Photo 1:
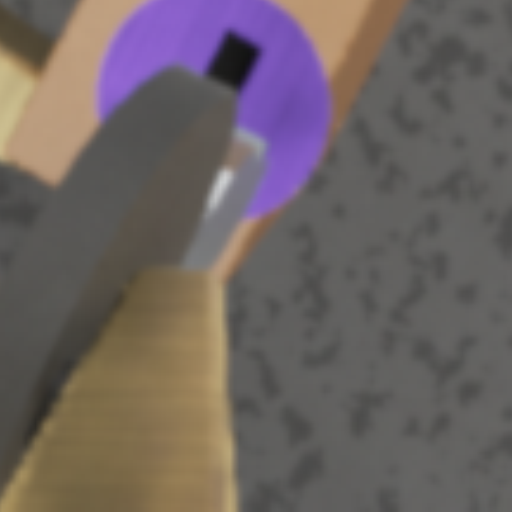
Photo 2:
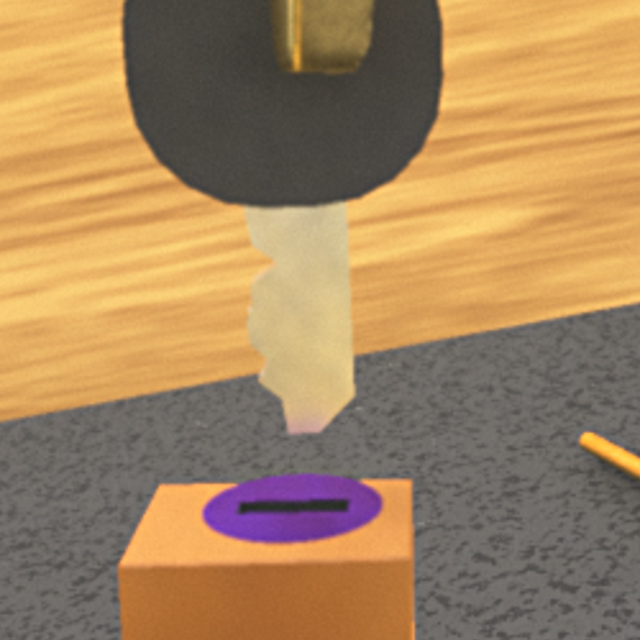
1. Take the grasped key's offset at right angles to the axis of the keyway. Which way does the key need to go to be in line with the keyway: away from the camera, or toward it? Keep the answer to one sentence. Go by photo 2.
It needs to go toward the camera.
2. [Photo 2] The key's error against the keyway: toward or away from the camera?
Away
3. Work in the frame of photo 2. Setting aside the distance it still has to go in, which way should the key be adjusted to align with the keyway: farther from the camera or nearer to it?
Nearer
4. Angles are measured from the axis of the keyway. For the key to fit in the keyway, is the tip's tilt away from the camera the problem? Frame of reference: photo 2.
Yes
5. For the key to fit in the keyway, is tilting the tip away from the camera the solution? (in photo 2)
No
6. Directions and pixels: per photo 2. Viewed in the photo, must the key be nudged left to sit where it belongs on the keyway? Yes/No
Yes
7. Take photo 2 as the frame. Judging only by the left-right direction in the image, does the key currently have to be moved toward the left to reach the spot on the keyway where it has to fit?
Yes
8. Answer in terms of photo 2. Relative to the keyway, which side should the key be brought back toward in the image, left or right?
Left
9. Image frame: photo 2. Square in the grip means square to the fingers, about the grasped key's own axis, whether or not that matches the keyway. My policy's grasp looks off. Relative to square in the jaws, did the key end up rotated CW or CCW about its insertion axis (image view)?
CW
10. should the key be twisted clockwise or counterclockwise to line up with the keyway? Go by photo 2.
clockwise
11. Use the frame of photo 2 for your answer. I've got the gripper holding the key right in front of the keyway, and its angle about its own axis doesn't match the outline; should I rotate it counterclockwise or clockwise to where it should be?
Rotate it 3.5° clockwise.
